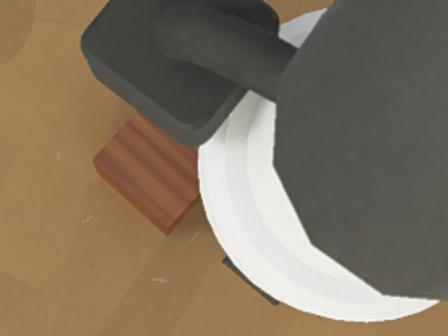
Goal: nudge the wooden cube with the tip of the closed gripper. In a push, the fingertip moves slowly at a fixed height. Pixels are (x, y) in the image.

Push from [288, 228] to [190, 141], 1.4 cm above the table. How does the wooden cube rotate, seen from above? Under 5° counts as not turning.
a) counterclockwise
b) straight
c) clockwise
a
